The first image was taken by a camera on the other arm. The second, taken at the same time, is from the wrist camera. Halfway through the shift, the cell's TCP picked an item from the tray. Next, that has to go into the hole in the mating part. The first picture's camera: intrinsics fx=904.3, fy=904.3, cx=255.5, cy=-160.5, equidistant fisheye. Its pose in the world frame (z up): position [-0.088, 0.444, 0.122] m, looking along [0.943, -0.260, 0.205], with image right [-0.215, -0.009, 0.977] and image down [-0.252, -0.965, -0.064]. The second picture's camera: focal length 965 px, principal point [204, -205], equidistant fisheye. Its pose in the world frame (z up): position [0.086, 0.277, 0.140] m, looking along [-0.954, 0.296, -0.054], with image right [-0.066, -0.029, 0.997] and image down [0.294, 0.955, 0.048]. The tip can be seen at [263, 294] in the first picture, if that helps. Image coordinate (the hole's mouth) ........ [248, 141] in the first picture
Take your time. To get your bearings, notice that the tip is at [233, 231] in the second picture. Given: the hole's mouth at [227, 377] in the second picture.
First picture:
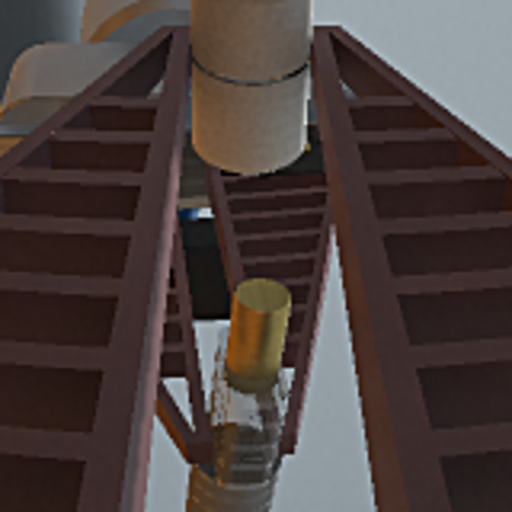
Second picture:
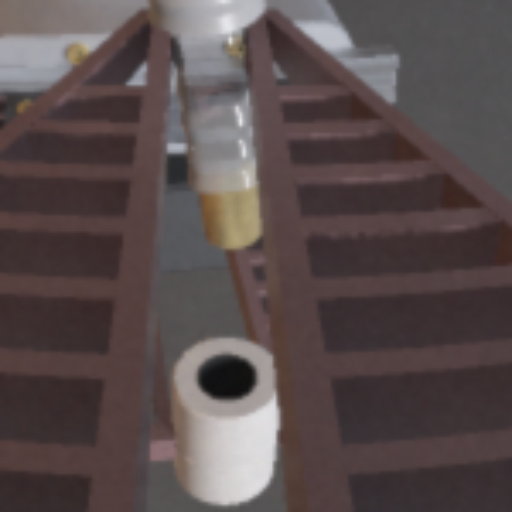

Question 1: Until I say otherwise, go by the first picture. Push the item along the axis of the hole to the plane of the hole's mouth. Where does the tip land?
[267, 193]
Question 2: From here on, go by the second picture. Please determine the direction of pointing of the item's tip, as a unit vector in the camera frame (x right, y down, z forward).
[0.11, 0.97, 0.21]
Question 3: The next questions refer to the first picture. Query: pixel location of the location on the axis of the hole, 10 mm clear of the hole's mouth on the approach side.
[247, 201]
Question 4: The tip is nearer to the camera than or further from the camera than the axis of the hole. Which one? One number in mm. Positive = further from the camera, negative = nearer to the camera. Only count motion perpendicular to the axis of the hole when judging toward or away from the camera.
-10
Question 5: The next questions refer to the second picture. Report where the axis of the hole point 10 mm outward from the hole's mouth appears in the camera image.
[228, 331]
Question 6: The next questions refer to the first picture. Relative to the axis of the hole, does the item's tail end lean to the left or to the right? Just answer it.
Left
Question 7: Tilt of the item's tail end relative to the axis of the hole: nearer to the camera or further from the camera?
Nearer
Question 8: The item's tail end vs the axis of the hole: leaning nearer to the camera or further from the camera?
Nearer
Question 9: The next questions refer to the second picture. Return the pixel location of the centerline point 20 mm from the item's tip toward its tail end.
[216, 97]
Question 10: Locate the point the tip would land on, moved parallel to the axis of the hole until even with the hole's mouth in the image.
[230, 317]
